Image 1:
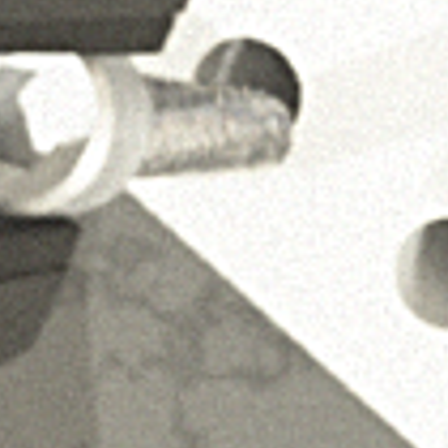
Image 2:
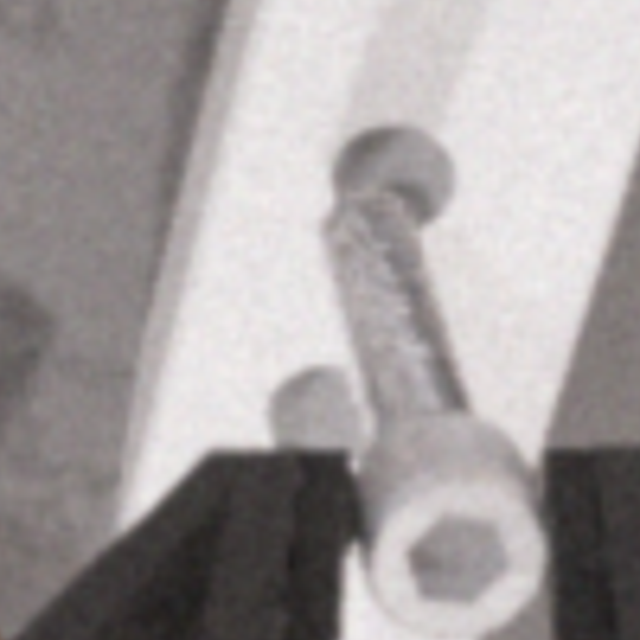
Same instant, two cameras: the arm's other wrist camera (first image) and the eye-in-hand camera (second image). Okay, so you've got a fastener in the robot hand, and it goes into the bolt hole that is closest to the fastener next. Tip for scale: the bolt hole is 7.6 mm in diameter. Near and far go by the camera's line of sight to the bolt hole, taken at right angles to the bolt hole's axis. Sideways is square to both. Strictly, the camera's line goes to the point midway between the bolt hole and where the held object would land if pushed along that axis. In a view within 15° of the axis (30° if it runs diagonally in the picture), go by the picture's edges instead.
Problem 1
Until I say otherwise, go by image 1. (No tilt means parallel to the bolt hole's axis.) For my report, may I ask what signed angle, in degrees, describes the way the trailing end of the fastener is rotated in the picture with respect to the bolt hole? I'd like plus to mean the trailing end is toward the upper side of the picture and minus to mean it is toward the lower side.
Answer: +11°
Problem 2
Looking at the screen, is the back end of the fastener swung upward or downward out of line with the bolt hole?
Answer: upward
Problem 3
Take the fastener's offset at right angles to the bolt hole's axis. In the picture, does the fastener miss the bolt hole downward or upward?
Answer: It misses downward in the picture.
